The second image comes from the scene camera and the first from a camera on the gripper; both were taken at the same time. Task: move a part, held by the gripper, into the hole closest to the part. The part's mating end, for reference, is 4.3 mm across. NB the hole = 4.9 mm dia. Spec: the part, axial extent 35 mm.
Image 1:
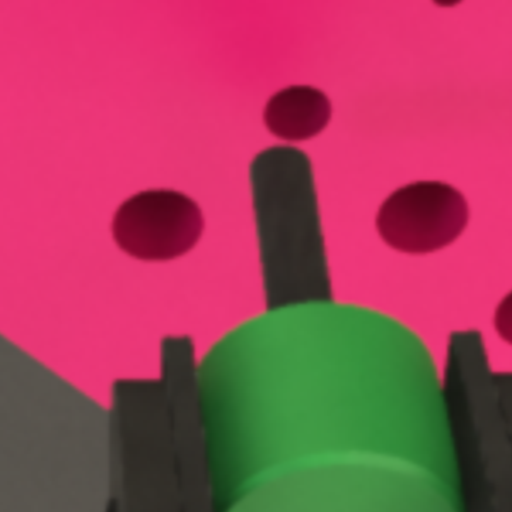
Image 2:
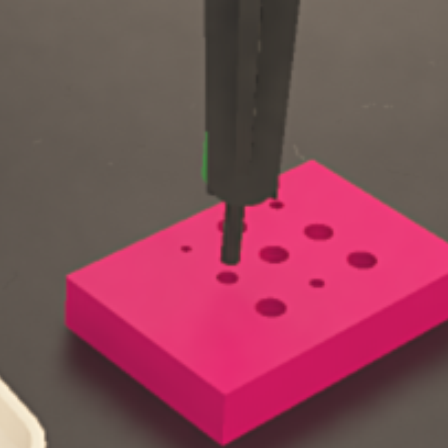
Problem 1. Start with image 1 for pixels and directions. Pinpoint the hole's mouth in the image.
(297, 113)
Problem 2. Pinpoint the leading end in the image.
(280, 169)
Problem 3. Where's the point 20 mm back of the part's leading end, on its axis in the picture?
(309, 372)
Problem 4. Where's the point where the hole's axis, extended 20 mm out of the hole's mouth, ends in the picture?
(333, 294)
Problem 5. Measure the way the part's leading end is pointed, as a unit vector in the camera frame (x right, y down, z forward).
[0.00, -0.66, 0.75]
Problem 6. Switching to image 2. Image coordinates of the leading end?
(230, 259)
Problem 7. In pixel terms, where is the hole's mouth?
(227, 277)
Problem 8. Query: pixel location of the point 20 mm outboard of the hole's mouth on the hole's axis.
(231, 201)
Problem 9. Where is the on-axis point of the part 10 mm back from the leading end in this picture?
(233, 222)
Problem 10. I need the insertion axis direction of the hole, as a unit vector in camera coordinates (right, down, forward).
[-0.04, 0.88, 0.47]
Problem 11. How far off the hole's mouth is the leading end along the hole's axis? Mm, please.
6 mm
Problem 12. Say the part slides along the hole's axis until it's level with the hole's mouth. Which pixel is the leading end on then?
(228, 282)
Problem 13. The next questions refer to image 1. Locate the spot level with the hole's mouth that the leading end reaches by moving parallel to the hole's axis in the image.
(270, 118)
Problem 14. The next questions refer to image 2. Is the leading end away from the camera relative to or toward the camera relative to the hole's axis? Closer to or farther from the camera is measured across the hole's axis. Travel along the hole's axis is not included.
Toward
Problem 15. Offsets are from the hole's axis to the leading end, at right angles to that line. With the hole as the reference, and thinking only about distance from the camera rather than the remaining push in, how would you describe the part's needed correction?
Further from the camera
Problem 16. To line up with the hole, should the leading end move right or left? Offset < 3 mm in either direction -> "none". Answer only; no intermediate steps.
none
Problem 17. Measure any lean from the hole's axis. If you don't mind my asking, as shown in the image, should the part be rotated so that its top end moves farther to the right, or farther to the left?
Its top end should move 2° farther to the left.
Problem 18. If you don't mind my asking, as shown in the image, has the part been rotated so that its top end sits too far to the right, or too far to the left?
Its top end sits 2° too far to the right.
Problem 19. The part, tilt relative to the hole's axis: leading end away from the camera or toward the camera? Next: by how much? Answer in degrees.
1 degree away
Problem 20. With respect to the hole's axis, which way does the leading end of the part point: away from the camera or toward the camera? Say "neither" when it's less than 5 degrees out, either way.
neither
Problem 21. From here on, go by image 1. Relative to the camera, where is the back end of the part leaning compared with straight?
Away from the camera
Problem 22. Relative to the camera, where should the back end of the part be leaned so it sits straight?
Toward the camera
